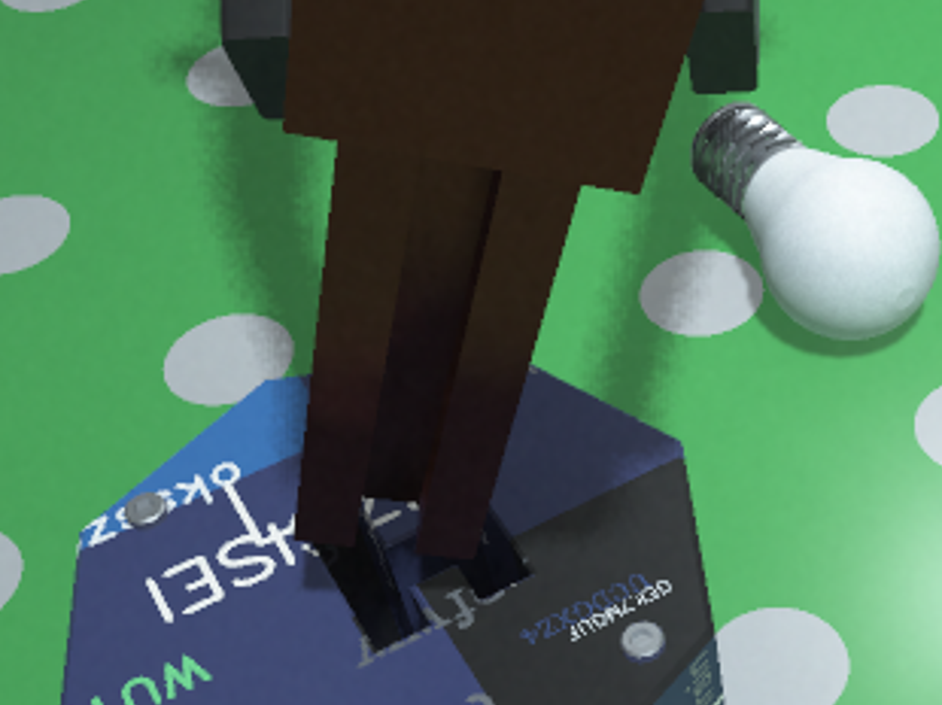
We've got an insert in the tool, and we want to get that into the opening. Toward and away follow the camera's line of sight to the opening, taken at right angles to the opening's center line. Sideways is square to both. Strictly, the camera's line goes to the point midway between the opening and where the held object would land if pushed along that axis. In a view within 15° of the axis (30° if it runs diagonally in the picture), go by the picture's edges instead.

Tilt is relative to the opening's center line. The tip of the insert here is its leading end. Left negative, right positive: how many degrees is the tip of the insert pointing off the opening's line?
-15°
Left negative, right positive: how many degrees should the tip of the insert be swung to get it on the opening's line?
15°
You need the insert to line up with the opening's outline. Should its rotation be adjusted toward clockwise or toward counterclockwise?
It should be adjusted toward counterclockwise.
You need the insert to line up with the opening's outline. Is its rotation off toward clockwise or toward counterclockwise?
It's off toward clockwise.
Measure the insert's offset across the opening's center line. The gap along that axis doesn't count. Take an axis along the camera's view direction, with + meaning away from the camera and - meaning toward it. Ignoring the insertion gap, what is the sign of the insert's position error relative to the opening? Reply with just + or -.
+
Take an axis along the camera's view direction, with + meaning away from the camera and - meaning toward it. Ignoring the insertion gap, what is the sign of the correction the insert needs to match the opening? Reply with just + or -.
-
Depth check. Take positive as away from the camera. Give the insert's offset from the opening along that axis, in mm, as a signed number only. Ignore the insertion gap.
+1
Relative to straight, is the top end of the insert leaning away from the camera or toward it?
It leans 15 degrees toward the camera.
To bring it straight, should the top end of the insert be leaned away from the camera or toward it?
Lean it 15 degrees away from the camera.
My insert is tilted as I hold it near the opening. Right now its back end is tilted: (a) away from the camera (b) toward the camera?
b
